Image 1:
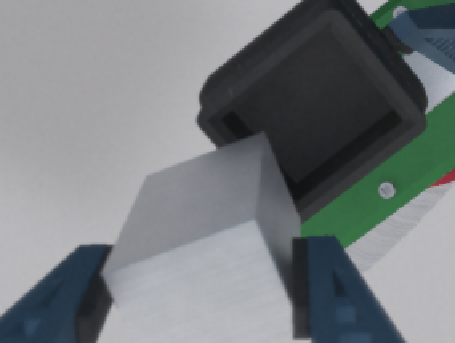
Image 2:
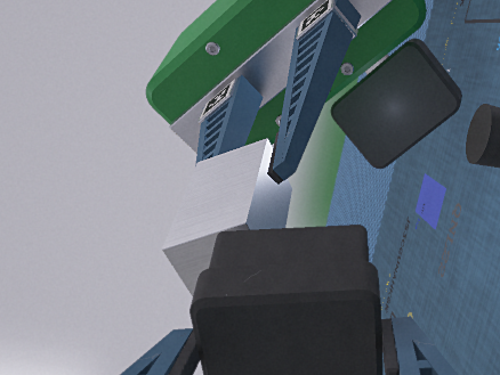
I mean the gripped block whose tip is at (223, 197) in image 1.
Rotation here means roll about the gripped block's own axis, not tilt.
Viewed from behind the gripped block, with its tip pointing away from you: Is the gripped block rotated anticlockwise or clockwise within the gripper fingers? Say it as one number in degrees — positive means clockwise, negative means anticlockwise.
-19.0
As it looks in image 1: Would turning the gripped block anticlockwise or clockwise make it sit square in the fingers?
Clockwise
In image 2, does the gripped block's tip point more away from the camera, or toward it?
Toward
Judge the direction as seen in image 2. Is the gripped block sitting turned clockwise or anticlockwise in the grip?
Clockwise
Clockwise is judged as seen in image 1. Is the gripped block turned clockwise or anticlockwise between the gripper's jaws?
Anticlockwise
